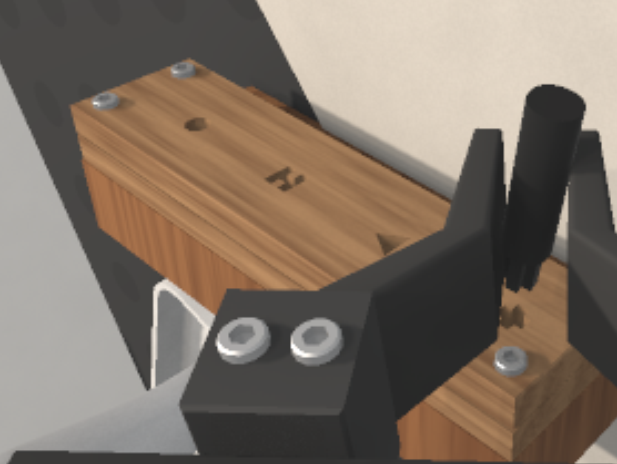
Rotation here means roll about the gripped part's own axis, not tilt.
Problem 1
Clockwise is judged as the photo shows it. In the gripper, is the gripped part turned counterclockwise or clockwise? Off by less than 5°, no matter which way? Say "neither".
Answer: Clockwise
